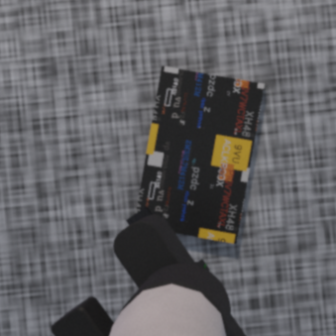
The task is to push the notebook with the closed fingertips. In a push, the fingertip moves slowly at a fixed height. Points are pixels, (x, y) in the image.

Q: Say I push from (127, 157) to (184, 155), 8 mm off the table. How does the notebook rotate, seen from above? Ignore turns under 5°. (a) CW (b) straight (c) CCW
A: b
